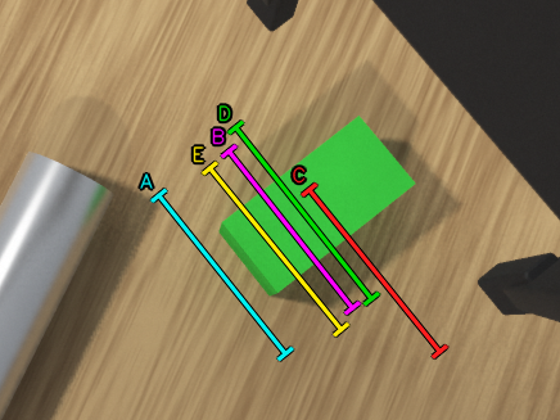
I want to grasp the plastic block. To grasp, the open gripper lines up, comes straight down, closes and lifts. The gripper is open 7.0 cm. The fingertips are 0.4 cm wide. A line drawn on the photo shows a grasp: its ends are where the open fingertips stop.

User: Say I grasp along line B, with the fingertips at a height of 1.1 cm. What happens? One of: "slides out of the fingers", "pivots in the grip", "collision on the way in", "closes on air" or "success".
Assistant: success
